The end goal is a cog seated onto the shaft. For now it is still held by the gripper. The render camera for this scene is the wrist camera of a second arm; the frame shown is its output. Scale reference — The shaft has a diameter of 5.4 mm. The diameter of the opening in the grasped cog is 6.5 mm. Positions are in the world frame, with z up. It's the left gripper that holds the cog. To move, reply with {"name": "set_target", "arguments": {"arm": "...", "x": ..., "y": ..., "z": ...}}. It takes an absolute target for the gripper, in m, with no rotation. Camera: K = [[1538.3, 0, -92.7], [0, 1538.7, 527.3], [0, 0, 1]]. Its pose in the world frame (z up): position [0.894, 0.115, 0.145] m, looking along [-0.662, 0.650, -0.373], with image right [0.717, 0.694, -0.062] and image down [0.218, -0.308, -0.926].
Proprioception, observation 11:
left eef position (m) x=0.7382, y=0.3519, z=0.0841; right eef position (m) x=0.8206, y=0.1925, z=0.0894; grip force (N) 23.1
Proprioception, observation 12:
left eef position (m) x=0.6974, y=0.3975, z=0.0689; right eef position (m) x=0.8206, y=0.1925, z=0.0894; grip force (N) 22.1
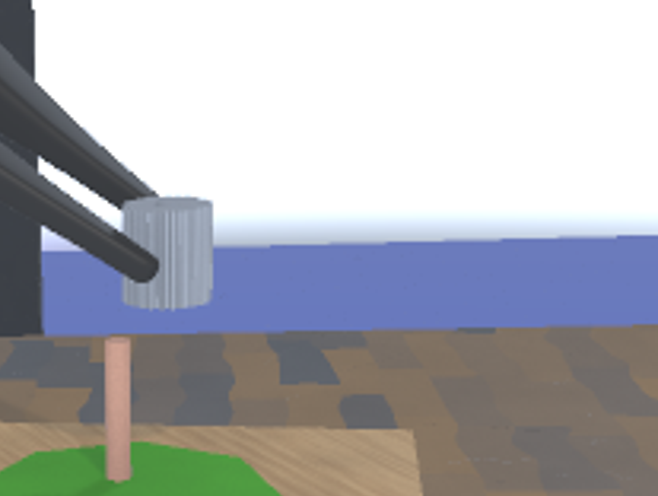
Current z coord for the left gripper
0.0689 m
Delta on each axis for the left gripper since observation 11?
x=-0.0408, y=0.0456, z=-0.0152
